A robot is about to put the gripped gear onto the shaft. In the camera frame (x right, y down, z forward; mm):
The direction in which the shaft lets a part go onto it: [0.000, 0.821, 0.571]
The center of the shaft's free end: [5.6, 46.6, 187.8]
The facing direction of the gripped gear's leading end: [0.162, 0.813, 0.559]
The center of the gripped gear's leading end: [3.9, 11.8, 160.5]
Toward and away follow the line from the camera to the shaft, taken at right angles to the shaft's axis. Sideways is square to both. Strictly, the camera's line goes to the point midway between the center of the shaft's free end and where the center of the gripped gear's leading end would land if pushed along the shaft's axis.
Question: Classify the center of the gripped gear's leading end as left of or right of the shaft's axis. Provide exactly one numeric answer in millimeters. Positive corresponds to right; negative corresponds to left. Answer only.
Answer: -1.6

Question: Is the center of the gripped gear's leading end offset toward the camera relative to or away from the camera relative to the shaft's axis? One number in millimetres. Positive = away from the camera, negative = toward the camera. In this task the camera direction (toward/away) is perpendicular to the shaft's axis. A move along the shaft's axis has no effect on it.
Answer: -2.7

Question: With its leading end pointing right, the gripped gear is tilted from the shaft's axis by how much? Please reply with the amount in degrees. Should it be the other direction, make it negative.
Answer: +9
